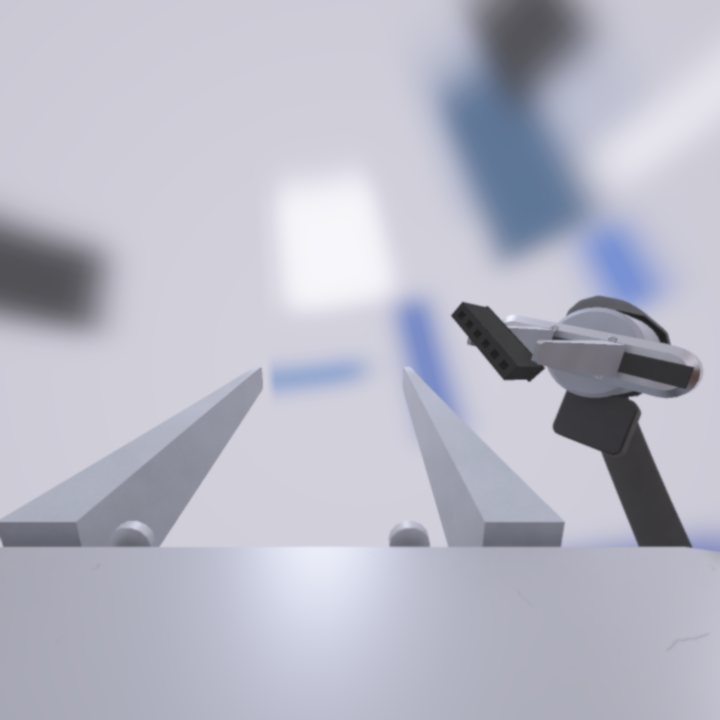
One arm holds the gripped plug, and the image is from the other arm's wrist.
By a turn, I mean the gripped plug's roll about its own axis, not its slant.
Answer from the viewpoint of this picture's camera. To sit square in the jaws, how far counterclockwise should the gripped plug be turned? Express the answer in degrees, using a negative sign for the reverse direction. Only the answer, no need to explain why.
32
